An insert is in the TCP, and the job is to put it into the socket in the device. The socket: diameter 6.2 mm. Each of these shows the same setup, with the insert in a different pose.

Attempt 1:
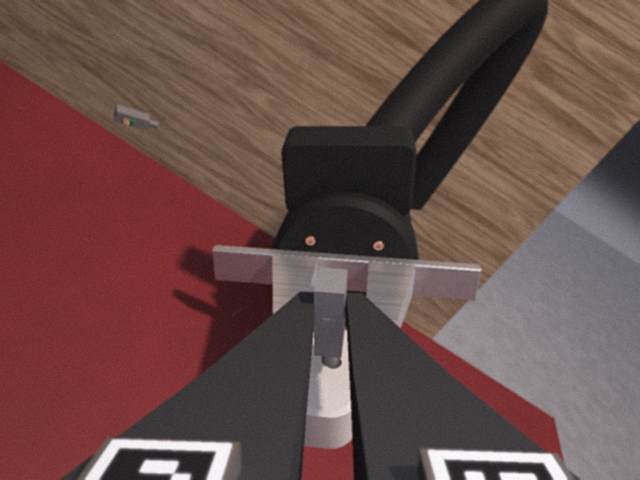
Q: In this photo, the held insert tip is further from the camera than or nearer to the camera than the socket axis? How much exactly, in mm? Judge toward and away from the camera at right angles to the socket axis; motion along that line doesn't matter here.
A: Further, 0.3 mm
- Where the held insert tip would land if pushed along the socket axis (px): (329, 361)
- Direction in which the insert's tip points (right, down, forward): [-0.01, 0.86, 0.50]

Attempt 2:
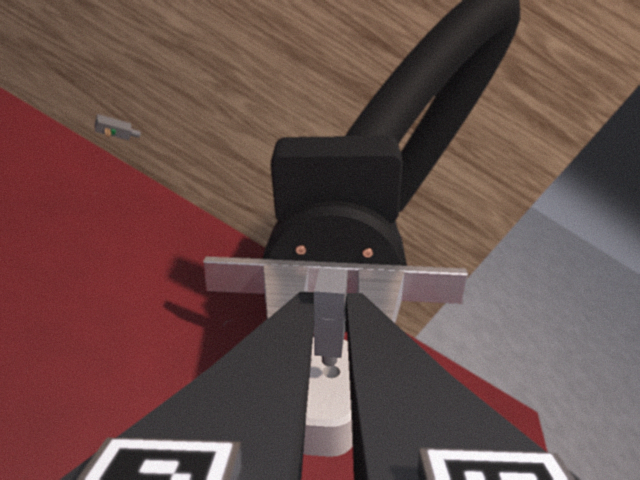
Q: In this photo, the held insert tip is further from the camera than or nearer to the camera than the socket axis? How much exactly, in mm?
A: Nearer, 1.2 mm
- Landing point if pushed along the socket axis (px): (329, 374)
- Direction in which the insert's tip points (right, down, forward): [-0.01, 0.86, 0.50]
